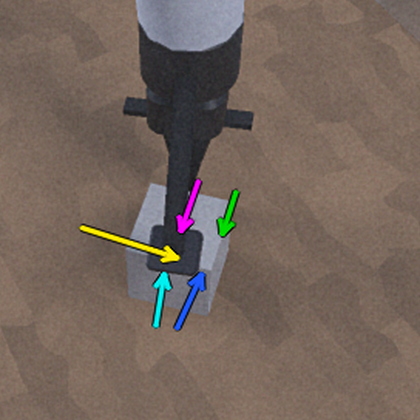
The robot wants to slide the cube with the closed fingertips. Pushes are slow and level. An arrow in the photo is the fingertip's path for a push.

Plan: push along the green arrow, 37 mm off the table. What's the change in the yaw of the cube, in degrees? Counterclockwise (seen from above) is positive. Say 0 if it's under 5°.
-16

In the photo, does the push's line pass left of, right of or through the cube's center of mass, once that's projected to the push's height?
Right of it

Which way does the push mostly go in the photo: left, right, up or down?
down
